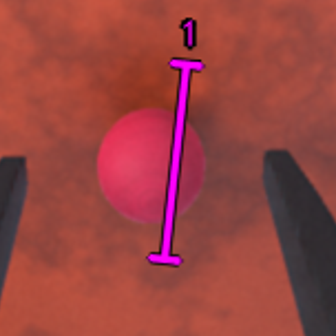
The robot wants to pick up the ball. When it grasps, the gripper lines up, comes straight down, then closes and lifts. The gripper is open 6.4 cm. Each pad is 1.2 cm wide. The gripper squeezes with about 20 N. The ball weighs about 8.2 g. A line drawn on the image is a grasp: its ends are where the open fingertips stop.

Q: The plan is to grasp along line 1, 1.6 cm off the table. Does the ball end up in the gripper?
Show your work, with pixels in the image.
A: Open fingertips: (164, 259) and (186, 64)
Way in: clear.
The fingers overlap it by 1.4 cm from their tips.
Width at the pads: 2.8 cm
Once gripped, the pads press on it about 15° from head-on.
Weight: about 8.2 g
Center of mass: (151, 164), 0.6 cm horizontally from the middle of where it's gripped
The pads can hold that.
Answer: Yes.
